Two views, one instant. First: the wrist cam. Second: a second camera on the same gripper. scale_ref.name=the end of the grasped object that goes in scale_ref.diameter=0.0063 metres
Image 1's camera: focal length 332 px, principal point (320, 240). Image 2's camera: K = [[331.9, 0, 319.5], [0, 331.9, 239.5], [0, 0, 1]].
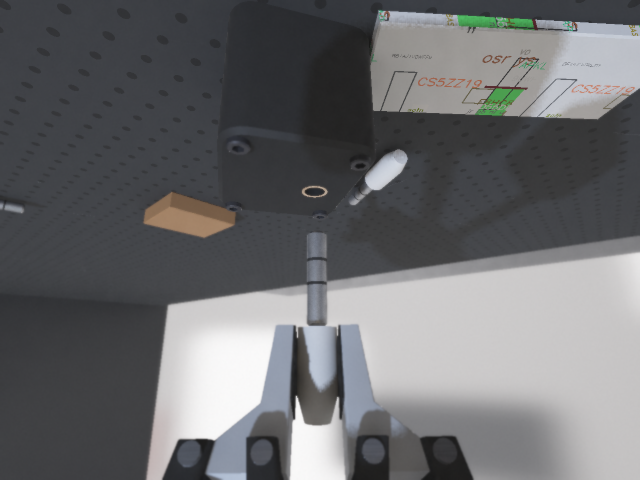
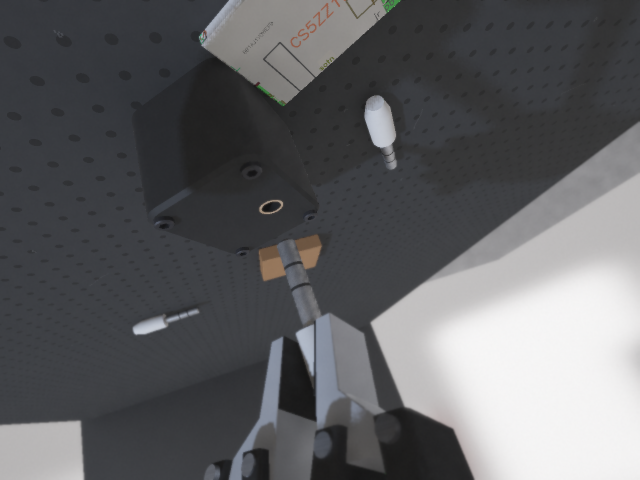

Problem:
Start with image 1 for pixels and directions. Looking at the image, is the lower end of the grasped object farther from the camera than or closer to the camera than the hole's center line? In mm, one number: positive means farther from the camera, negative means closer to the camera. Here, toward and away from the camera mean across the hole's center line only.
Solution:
0
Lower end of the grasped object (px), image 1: (316, 232)
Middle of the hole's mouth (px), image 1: (314, 191)
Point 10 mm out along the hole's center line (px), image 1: (314, 219)
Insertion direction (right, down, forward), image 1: [-0.01, -0.96, 0.29]
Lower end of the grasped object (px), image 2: (285, 241)
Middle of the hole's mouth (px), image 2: (271, 207)
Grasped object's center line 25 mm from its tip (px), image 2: (309, 311)
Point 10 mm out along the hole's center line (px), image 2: (279, 231)
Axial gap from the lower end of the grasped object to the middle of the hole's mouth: 15 mm
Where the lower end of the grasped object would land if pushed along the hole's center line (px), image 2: (273, 206)
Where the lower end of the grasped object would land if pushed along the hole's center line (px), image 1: (316, 192)
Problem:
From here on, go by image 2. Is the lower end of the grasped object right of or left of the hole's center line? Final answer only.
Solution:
Right
